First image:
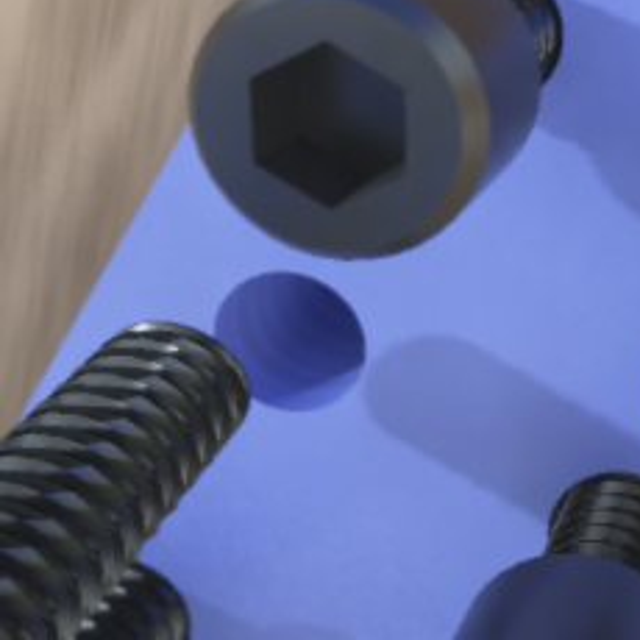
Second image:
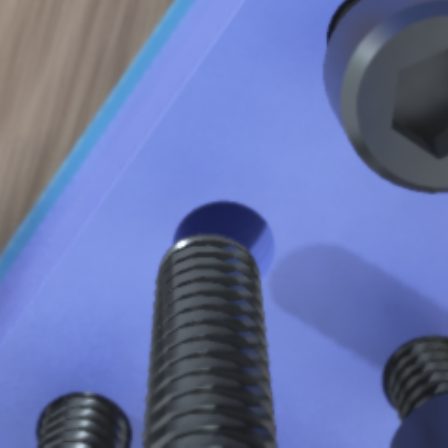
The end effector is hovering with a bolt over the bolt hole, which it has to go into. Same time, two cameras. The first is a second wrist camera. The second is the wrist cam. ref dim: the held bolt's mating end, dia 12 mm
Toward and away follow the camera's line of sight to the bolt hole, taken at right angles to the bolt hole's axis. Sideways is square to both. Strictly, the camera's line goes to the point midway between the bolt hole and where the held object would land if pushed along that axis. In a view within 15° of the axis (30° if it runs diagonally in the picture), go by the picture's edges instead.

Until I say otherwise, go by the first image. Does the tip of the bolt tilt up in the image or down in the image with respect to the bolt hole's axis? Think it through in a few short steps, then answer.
Tip at [178, 380]
10 mm back along its center line: [83, 482]
If it were straight, that would be at [79, 463]
The difference has a component of 16.7 px down in the image
At about 15.03 px/mm, that's 16.7 / 15.03 = 1.1 mm
Its tail end leans asin(1.1 / 10) = 6° that way, so its tip points up in the image
Final answer: up
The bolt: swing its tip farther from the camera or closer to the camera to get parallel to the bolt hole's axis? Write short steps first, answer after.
Tip at [178, 380]
10 mm back along its center line: [83, 482]
If it were straight, that would be at [79, 463]
The difference has a component of 13.5 px farther from the camera
At about 12.85 px/mm, that's 13.5 / 12.85 = 1.1 mm
Its tail end leans asin(1.1 / 10) = 6° that way, so its tip points closer to the camera
Final answer: farther
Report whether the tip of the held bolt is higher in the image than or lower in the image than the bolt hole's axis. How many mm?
3.7 mm higher
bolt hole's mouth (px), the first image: [289, 342]
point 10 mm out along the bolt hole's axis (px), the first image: [217, 410]
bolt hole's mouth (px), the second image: [223, 248]
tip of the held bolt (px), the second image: [208, 273]
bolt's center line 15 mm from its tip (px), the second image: [209, 384]
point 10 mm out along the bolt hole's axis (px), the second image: [226, 294]
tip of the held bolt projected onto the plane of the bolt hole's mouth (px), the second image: [207, 226]
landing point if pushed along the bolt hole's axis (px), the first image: [261, 310]
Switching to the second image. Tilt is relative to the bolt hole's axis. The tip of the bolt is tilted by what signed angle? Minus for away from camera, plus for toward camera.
+9°
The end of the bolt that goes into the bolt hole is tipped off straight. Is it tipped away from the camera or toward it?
toward
